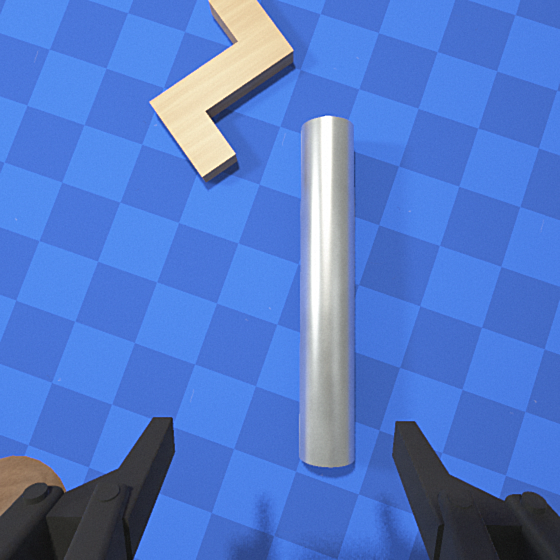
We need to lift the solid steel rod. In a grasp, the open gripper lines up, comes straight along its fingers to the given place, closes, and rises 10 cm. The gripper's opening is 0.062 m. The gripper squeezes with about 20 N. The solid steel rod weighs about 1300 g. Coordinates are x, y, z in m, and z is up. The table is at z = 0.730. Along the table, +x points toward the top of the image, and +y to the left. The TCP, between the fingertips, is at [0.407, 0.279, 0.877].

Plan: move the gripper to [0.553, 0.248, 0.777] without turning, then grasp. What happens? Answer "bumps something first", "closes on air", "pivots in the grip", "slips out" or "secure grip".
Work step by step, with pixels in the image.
Open fingertips: [284, 105] and [398, 105]
Their height above the table: 0.047 m
Way in: clear.
Between the pads: nothing. They close 0.014 m short of it.
Answer: closes on air

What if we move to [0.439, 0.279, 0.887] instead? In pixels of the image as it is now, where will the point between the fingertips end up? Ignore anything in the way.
[283, 325]

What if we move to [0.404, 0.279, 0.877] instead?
[283, 447]

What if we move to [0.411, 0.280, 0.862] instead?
[283, 408]

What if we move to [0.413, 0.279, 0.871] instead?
[283, 409]

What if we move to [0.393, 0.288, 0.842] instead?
[260, 447]

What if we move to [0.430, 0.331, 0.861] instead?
[125, 348]

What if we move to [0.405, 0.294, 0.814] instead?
[249, 396]

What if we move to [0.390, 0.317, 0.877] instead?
[149, 499]
